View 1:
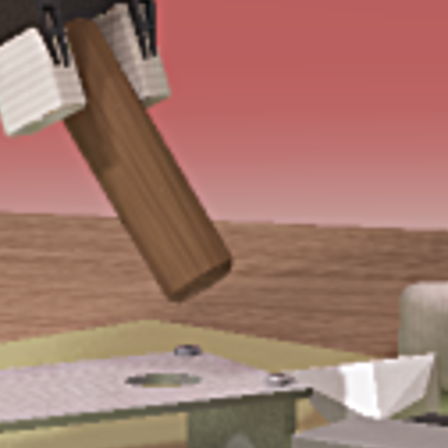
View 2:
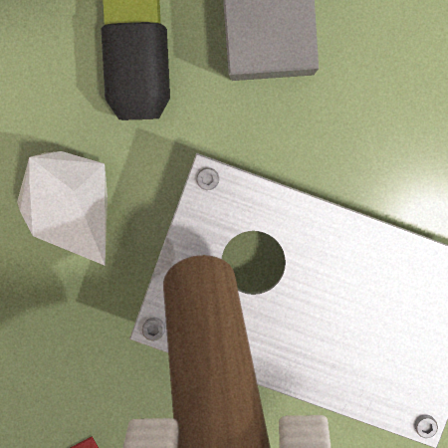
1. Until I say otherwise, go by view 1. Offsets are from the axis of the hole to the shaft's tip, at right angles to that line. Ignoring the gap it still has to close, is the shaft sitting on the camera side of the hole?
No
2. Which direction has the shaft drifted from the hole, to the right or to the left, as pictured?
It has drifted to the right.
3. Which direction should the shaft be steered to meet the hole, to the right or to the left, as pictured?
It should be steered to the left.
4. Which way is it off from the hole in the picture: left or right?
Right
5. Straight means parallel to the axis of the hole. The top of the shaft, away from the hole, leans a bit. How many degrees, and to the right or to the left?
30° to the left
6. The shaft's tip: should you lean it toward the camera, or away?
away
